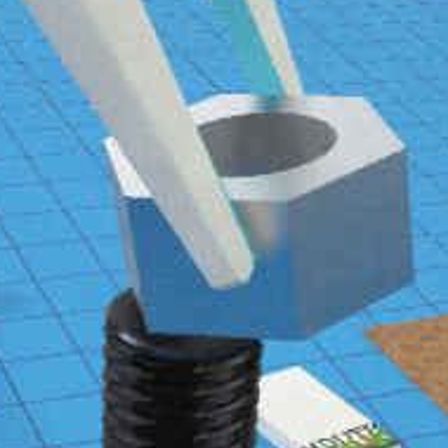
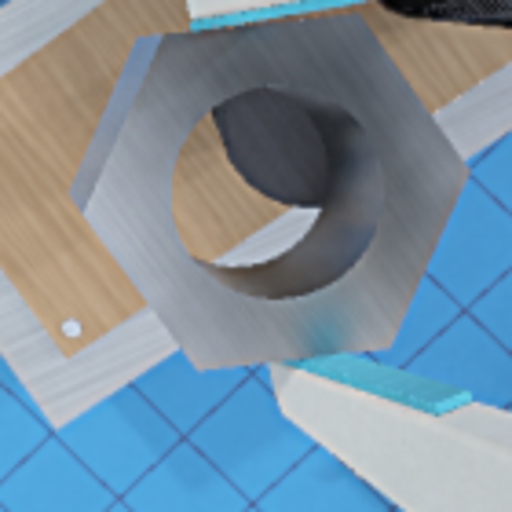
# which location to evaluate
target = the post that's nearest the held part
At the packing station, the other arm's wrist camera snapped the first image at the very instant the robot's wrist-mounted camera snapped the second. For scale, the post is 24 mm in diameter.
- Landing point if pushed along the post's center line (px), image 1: (264,313)
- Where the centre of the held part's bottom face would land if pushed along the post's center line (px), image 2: (233,167)
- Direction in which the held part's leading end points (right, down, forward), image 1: [0.07, 0.84, 0.53]
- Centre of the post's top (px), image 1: (185,312)
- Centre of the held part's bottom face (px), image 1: (267,276)
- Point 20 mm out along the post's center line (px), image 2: (330,142)
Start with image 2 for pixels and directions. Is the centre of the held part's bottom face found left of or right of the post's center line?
Left
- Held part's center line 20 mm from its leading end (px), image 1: (251,146)
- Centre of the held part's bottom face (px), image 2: (236,174)
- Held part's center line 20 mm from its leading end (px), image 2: (276,192)
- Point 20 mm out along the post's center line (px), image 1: (191,186)
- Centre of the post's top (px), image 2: (310,124)
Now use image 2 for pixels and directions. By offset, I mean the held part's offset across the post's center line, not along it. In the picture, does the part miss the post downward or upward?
It misses downward in the picture.
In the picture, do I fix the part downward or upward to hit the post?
Fix it upward in the picture.
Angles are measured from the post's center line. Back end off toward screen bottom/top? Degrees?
Toward screen top, 3°
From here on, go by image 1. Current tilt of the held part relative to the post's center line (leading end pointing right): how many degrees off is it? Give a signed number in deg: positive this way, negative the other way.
+10
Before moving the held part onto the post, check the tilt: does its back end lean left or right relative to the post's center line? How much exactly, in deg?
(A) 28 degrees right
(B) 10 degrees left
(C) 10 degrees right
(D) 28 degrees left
B
